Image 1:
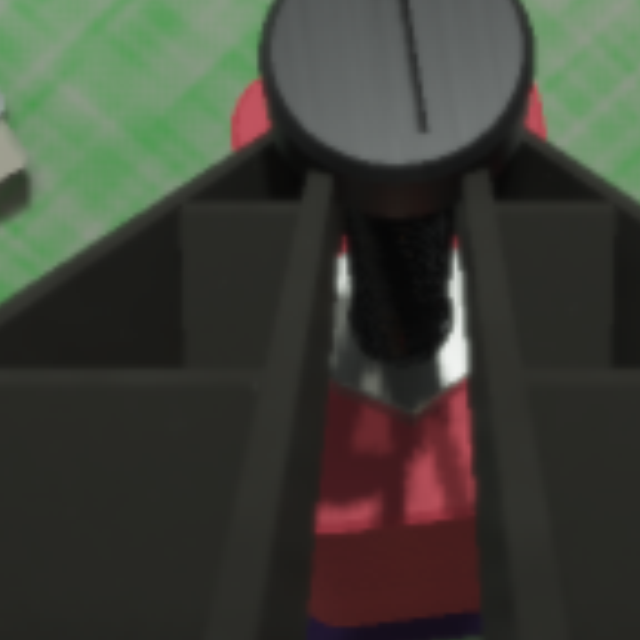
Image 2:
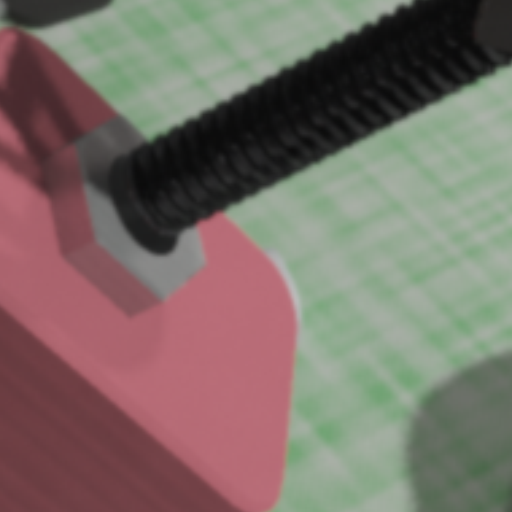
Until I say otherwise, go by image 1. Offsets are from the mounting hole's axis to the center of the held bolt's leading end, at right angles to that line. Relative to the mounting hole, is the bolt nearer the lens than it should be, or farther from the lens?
Nearer
